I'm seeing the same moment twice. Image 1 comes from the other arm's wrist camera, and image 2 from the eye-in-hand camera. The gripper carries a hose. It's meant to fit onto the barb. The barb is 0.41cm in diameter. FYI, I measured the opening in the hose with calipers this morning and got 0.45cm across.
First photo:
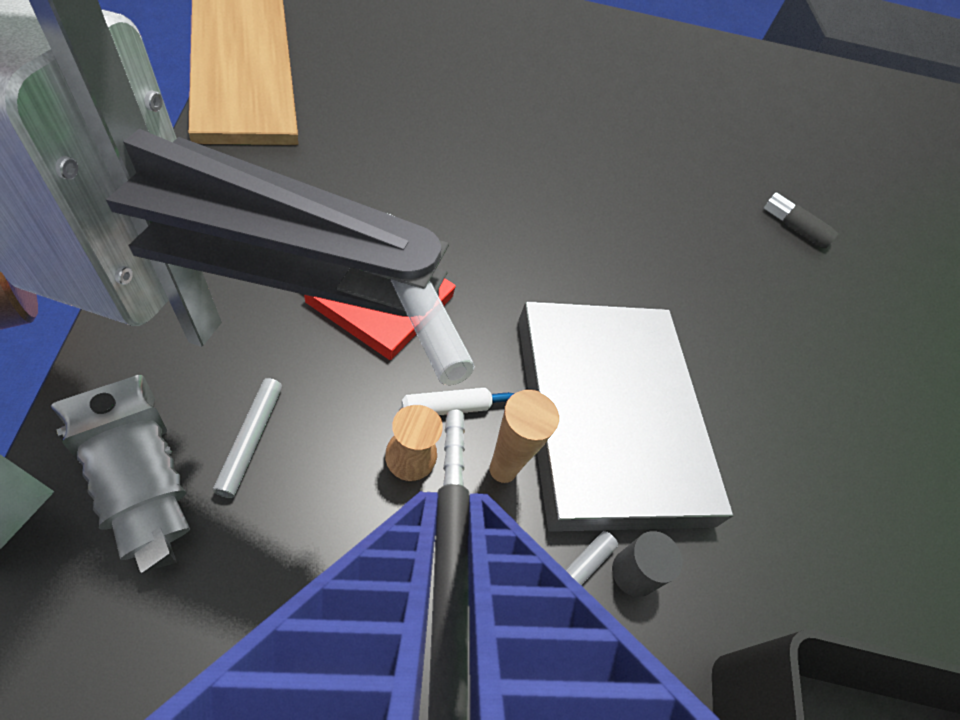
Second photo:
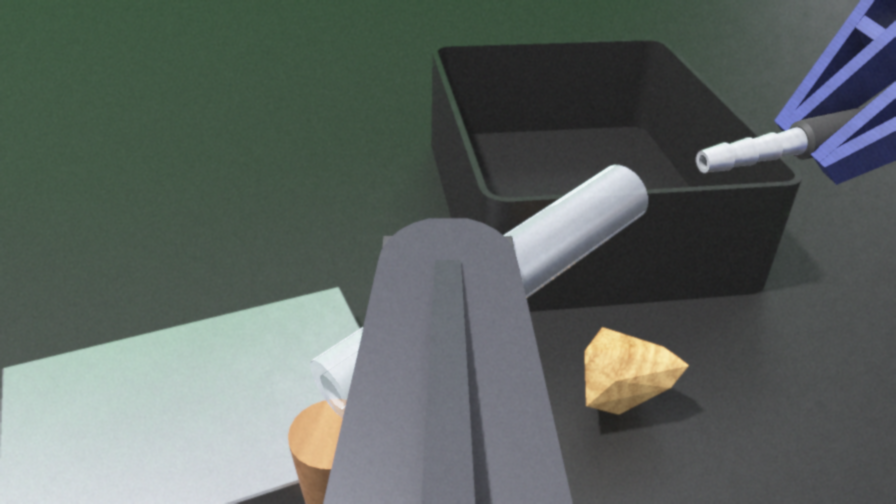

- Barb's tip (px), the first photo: (455, 414)
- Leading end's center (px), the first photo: (457, 373)
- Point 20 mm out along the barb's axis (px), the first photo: (457, 337)
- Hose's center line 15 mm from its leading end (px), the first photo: (432, 325)
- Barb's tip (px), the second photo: (702, 161)
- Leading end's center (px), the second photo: (625, 191)
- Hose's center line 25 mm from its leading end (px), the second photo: (502, 274)
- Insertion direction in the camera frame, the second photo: [0.95, -0.22, 0.23]
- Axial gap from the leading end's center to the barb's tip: 12 mm
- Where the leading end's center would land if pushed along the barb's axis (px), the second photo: (698, 174)
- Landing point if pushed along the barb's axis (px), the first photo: (455, 420)
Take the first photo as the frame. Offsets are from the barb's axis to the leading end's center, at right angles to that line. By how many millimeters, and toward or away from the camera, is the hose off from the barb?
3 mm away from the camera.
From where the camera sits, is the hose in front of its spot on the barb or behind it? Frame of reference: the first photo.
behind
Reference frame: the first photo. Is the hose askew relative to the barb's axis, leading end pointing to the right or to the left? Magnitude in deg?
23.1° right
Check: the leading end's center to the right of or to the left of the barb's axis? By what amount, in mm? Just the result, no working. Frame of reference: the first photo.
0 mm
